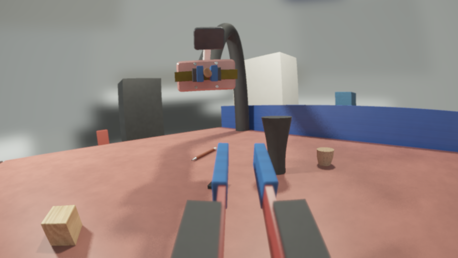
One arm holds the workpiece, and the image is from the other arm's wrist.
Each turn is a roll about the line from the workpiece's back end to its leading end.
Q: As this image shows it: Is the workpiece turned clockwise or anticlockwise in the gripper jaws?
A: anticlockwise
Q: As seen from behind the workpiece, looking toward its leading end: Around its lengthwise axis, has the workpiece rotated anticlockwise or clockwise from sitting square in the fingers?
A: clockwise
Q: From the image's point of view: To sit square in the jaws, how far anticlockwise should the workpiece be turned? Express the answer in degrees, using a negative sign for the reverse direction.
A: -25.4
